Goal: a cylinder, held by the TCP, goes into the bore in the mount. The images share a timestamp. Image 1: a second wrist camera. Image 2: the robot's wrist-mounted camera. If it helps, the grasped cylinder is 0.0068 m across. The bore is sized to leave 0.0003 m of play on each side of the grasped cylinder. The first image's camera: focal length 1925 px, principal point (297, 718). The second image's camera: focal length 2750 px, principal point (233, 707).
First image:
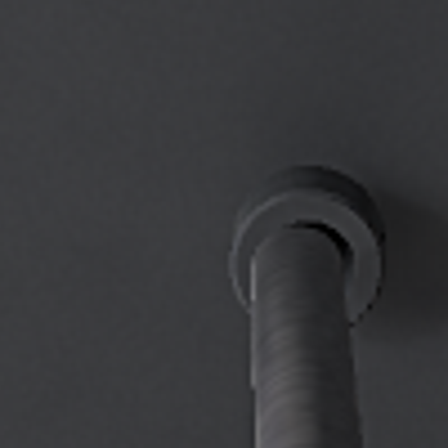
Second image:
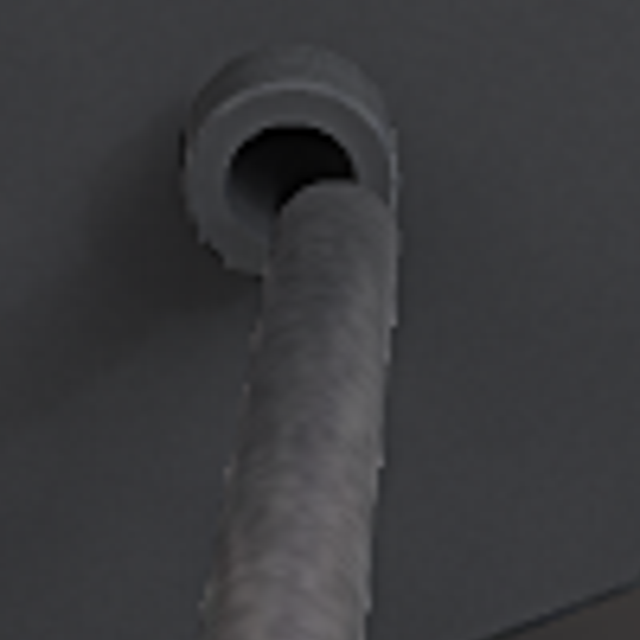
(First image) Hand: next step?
Swing the cylinder's back end 2 degrees to the left and 5 degrees nearer to the camera, pivoting on its leading end. Move the cylinder 0.9 mm to the right and 2.3 mm further from the camera. Then push it straight in.

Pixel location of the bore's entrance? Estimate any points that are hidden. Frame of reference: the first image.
(308, 267)

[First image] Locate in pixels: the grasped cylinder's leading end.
(296, 264)

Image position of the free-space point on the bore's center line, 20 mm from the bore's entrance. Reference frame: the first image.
(306, 370)

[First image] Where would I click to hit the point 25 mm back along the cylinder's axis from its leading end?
(308, 432)

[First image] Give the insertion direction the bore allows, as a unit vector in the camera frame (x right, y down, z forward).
[0.01, -0.55, 0.83]

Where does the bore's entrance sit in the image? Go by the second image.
(291, 187)

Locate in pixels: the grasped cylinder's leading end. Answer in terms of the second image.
(337, 235)

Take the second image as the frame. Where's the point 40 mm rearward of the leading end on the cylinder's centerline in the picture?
(285, 606)

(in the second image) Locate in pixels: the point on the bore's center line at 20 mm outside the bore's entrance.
(300, 342)

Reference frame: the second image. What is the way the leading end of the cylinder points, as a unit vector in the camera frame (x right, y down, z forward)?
[0.09, -0.53, 0.84]

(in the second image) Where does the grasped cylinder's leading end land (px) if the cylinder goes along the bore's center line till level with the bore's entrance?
(333, 195)

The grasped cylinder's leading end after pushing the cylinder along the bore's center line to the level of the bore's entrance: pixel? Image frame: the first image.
(297, 239)

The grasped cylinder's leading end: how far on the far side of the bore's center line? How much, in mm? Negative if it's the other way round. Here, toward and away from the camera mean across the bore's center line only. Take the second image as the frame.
0.7

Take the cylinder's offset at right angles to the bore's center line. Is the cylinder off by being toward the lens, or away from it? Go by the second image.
Away from the lens, 0.7 mm.
